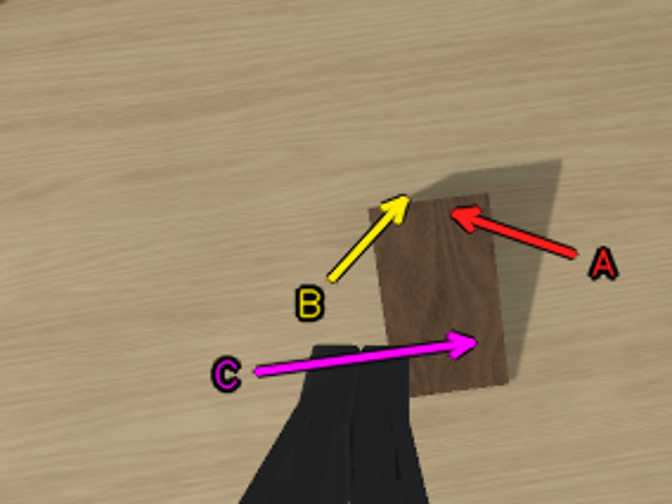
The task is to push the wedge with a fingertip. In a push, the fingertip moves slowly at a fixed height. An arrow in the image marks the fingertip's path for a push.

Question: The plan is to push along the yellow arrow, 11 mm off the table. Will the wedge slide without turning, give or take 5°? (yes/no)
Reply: no
